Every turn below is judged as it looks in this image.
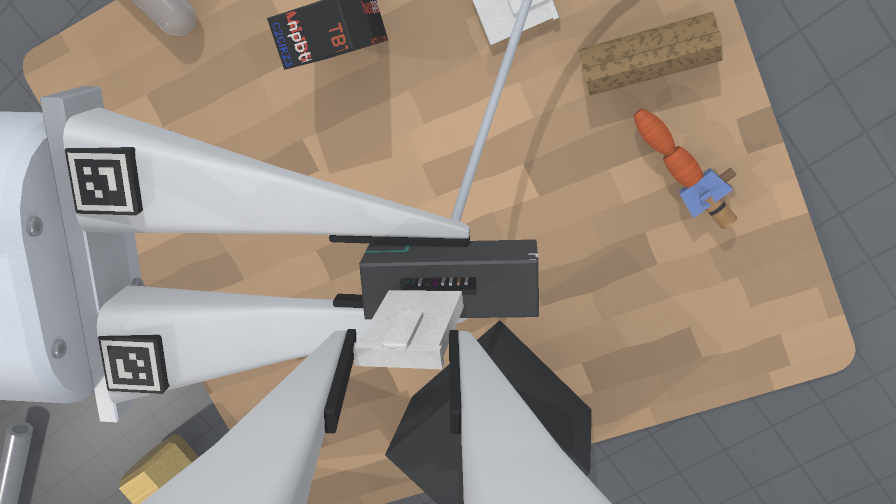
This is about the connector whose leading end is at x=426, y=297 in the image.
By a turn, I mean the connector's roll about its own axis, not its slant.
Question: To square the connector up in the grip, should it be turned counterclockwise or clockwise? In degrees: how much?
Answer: Clockwise, 7 degrees
